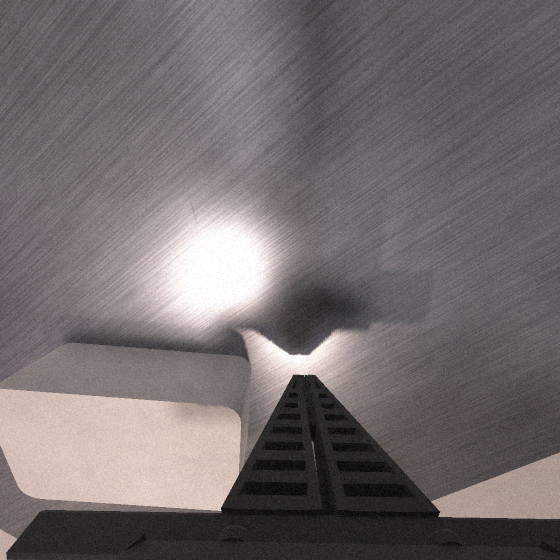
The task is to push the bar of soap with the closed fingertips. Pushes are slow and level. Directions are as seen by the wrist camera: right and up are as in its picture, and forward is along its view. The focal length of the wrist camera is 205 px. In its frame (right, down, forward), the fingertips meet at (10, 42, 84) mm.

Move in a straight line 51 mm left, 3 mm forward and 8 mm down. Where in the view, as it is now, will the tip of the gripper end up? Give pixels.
(182, 396)

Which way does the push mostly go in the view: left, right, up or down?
left

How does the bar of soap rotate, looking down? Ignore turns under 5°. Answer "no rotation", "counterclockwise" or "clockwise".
counterclockwise
